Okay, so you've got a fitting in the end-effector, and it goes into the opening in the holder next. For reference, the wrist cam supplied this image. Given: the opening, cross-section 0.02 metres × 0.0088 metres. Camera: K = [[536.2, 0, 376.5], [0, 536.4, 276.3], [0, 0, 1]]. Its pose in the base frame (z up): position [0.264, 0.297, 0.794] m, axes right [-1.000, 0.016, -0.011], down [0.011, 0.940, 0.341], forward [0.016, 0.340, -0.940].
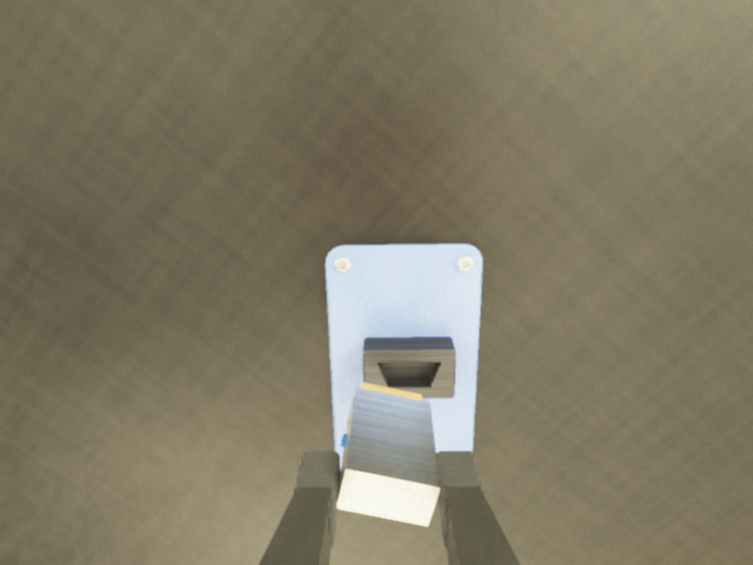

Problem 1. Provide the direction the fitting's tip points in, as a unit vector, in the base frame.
[-0.01, 0.00, -1.00]

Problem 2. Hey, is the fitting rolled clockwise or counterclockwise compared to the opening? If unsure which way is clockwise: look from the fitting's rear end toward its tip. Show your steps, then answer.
Across its tip, its midline runs from (360, 392) to (416, 404)
Matched to the opening, that would run from (359, 398) to (417, 398)
So it's rolled about 14° clockwise
Final answer: Clockwise

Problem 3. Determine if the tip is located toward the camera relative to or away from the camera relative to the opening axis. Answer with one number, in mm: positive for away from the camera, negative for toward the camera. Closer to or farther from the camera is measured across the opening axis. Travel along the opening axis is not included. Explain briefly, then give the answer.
Tip at (388, 398), opening at (409, 375)
Gap along the axis ≈ 14.8 mm
Pushed straight in, it lands at (388, 371)
Its miss has a component of 4.6 px toward the camera
Scale that way ≈ 2.82 px/mm
Offset = 4.6 / 2.82 = 1.6 mm
Final answer: -1.6

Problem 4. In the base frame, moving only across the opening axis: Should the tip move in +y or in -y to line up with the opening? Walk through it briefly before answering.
Move right ≈ 6.6 mm, along [-1.00, -0.04, 0.00]
Move away from the camera ≈ 1.6 mm, along [-0.04, 1.00, 0.00]
y: 6.6 × -0.04 + 1.6 × 1.0 = 1.3 mm
Final answer: +y

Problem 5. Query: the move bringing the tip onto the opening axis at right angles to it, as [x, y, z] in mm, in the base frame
[-6.6, 1.3, 0.0]

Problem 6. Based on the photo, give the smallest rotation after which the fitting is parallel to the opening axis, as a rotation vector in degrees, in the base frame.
[0, -1, 0]

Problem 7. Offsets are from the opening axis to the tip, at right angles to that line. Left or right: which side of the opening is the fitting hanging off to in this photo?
left

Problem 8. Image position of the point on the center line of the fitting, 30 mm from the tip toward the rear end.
(387, 469)

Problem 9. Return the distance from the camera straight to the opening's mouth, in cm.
17.0 cm

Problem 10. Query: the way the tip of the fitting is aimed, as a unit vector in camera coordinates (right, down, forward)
[0.02, -0.34, 0.94]

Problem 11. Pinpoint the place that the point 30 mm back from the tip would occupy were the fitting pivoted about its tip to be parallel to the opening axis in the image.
(389, 469)
